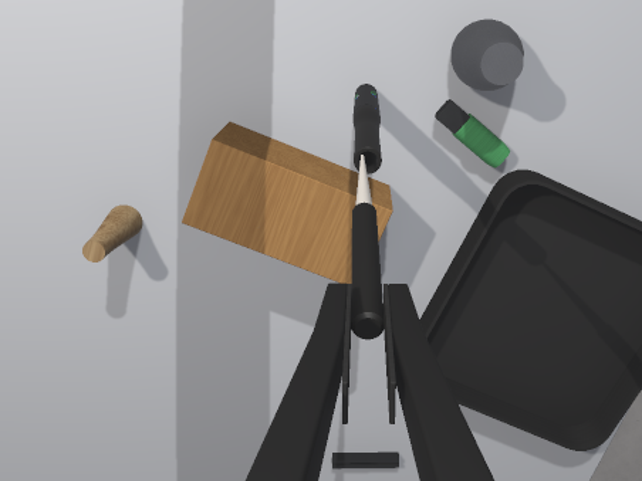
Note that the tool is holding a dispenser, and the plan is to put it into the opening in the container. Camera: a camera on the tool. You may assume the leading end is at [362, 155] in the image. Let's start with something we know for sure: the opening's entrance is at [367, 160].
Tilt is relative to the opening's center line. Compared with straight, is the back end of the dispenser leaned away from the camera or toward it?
Away from the camera
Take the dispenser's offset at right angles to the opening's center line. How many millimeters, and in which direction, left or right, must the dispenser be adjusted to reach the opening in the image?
2 mm, right
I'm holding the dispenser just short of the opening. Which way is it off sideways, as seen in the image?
Left.
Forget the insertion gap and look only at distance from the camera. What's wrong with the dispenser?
Too close to the camera.
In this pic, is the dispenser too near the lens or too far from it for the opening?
Too near
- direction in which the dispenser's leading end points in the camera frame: [-0.01, -0.38, 0.92]
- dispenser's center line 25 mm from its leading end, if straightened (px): [362, 172]
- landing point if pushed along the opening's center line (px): [362, 154]
